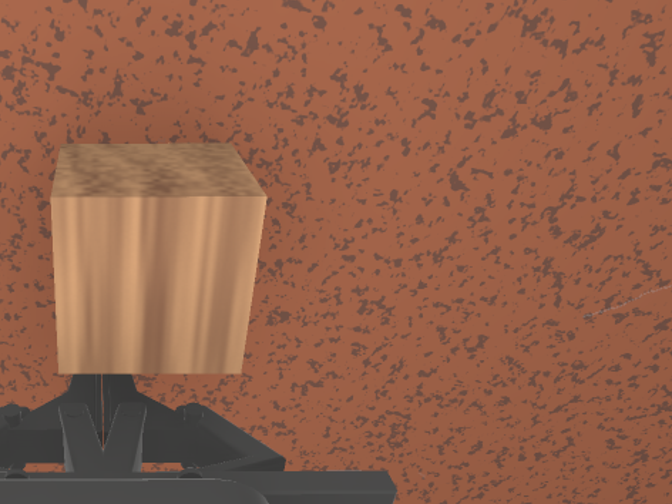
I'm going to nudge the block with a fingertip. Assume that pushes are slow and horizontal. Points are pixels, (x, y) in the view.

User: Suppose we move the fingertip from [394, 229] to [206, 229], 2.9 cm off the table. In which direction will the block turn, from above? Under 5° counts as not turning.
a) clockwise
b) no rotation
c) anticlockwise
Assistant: c
